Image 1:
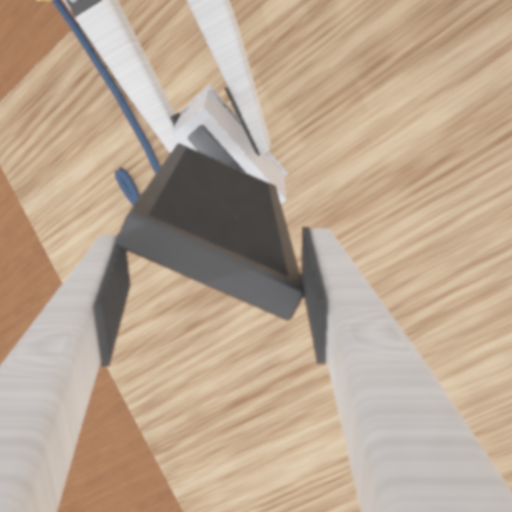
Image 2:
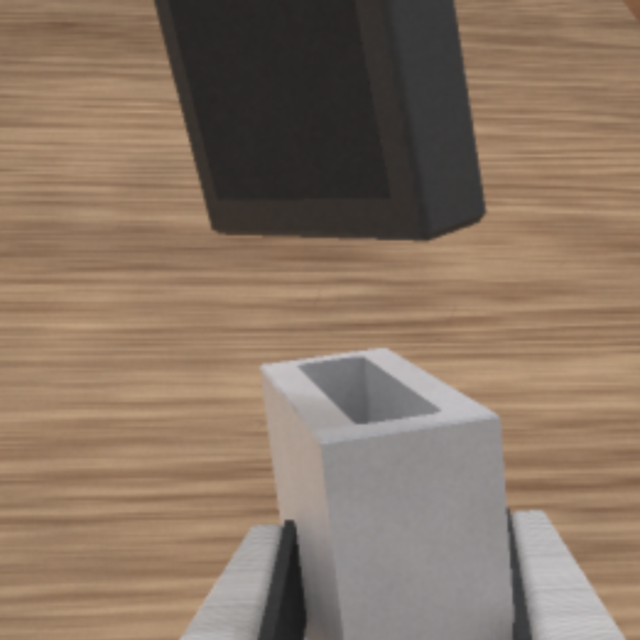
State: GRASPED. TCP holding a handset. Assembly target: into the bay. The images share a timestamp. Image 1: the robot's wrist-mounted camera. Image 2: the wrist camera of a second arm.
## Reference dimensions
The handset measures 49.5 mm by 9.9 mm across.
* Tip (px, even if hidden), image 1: (223, 173)
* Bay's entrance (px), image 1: (228, 168)
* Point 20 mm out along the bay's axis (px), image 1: (226, 182)
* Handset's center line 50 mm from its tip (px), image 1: (220, 196)
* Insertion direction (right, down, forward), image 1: [0.12, -0.43, 0.89]
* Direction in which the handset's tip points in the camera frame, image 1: [0.10, -0.30, 0.95]
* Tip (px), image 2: (335, 229)
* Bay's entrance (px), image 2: (359, 385)
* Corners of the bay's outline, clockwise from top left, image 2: (295, 364), (362, 355), (444, 412), (355, 425)
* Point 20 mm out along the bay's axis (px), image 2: (343, 235)
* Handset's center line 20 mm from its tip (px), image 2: (300, 62)
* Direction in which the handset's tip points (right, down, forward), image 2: [0.20, 0.88, 0.43]
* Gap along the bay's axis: 21.1 mm
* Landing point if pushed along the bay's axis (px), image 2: (353, 392)
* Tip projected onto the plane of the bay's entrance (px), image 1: (225, 159)

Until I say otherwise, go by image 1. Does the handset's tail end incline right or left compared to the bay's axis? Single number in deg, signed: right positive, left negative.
0

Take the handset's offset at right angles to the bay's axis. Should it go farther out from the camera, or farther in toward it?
Farther out from the camera, 4.1 mm.

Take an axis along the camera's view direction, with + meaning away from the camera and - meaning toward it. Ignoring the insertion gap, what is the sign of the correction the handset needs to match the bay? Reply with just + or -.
+

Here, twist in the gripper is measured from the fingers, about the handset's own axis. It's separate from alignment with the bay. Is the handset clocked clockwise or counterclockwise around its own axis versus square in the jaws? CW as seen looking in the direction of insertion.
Clockwise

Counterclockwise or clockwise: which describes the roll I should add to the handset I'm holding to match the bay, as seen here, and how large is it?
Clockwise, 24°.

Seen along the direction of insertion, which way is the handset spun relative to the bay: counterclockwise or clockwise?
It's spun counterclockwise.

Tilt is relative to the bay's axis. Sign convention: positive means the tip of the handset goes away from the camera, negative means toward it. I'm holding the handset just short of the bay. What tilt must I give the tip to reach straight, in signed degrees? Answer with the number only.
-8

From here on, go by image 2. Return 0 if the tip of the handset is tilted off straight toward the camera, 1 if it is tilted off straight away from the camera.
1

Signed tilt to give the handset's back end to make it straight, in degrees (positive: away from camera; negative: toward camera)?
+6°
